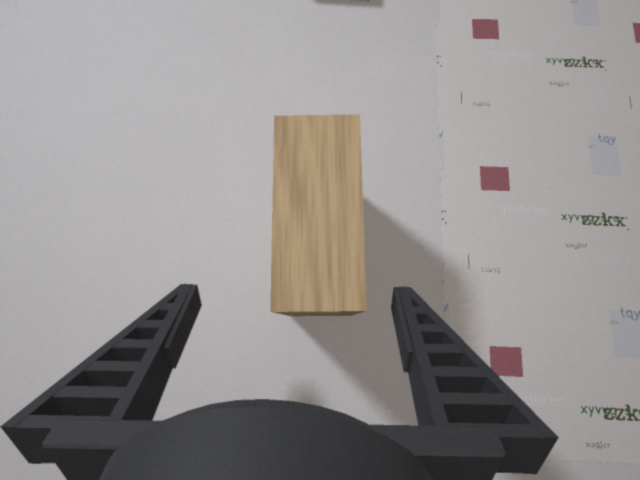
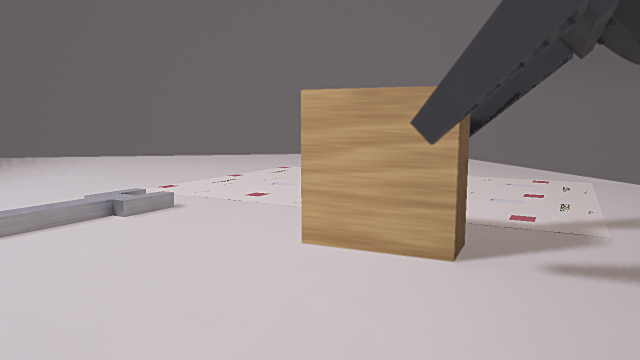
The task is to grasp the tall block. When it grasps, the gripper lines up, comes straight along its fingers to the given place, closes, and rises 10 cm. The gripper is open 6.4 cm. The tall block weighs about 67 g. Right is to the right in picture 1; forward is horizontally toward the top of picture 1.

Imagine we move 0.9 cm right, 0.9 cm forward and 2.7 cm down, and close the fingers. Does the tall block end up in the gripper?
Yes

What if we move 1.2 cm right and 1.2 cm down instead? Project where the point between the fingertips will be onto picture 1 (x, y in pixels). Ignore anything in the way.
(329, 298)

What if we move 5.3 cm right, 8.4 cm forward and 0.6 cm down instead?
(433, 83)

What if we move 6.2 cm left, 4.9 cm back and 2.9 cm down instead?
(138, 430)

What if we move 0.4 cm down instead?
(296, 296)

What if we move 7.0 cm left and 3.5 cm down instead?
(138, 302)

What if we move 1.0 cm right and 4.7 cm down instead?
(324, 303)

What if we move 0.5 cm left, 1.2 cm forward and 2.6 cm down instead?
(288, 271)

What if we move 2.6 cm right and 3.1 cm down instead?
(364, 300)
